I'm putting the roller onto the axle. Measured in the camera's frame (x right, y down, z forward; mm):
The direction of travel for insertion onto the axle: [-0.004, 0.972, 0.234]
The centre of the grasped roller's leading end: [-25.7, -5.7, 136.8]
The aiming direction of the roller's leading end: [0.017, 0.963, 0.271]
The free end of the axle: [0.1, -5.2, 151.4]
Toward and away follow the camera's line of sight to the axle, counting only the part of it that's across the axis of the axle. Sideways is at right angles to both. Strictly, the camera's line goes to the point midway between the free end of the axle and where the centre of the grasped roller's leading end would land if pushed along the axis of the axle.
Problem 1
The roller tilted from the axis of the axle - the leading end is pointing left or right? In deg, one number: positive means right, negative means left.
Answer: 1
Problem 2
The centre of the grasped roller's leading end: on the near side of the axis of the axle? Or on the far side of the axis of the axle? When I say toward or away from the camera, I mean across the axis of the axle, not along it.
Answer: near side
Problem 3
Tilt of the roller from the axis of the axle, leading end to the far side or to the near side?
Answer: far side
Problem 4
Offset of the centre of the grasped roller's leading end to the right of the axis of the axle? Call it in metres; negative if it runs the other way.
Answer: -0.0270
